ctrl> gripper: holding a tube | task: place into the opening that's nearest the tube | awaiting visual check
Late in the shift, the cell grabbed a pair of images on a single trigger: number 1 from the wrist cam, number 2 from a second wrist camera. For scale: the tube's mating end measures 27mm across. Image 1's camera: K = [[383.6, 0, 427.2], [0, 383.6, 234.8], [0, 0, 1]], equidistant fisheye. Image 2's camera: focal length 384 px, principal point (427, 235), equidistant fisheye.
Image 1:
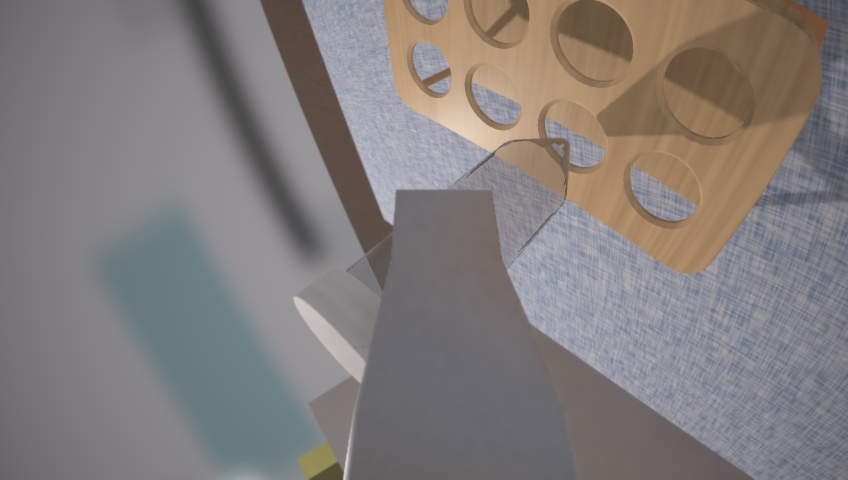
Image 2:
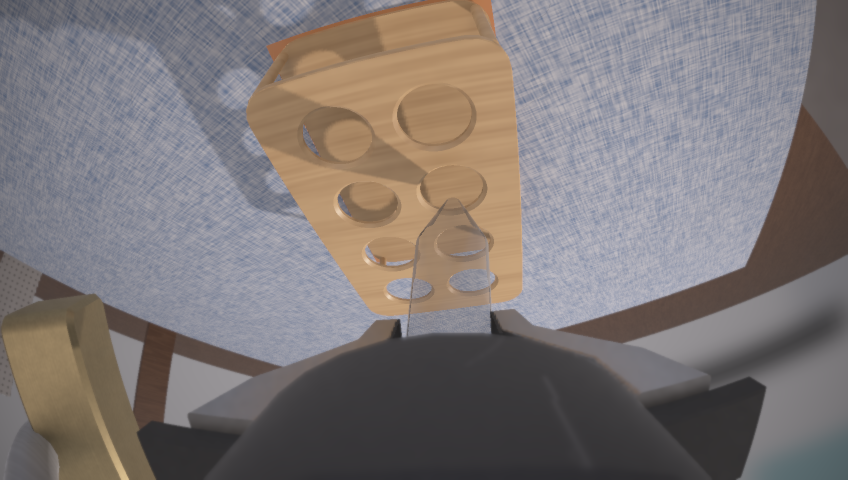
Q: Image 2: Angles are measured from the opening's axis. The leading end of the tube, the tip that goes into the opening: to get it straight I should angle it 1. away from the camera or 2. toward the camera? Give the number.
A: 2

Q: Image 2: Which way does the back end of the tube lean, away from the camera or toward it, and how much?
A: Toward the camera, 5 degrees.

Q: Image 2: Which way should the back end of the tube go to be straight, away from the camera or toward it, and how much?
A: Away from the camera, 5 degrees.

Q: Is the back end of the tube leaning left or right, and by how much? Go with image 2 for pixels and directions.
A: Left, 4°

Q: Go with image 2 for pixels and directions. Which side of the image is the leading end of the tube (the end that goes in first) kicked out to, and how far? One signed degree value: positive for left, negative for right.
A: -4°
